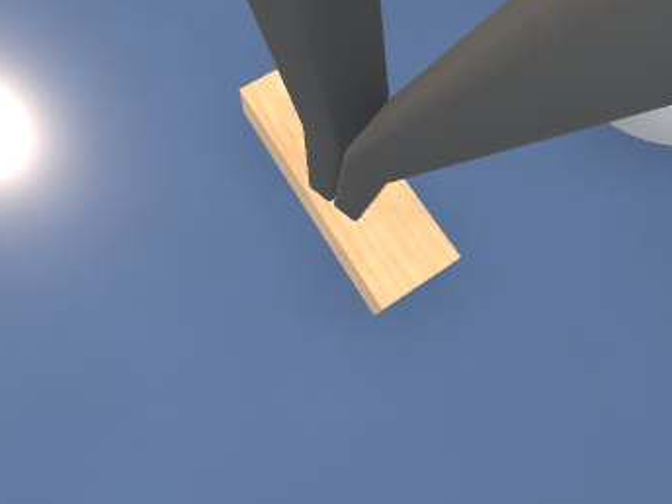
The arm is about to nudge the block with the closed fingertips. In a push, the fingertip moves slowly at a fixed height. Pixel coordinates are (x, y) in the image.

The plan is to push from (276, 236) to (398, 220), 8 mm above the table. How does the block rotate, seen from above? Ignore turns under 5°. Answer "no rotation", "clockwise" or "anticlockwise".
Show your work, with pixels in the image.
In the image, it goes mostly right.
The center of mass is at (341, 177). Projected to the push's height, it's at (340, 181).
The push's line passes below the center of mass.
Pushing right, below the center of mass, turns it counterclockwise.
Answer: anticlockwise
